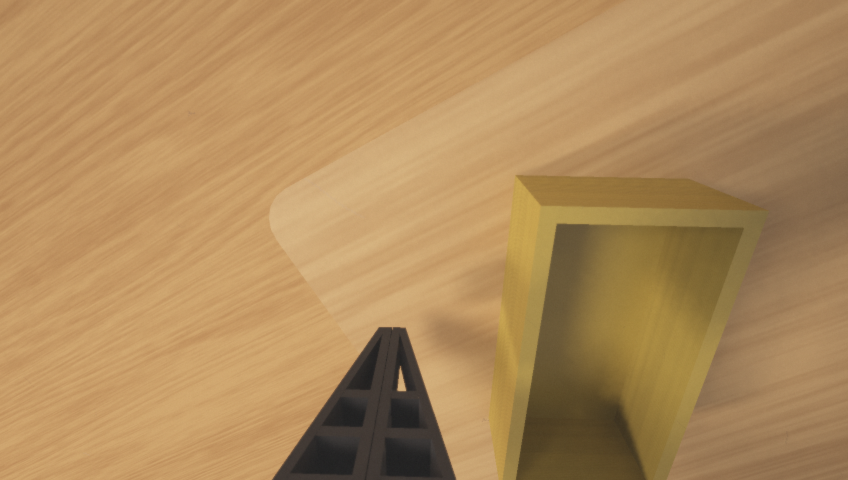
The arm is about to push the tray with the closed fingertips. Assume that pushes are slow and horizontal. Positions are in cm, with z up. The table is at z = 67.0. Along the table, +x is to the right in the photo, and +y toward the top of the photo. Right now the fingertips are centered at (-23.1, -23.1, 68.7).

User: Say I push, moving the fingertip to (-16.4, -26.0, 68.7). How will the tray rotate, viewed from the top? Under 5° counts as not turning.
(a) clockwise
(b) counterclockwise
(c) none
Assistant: b
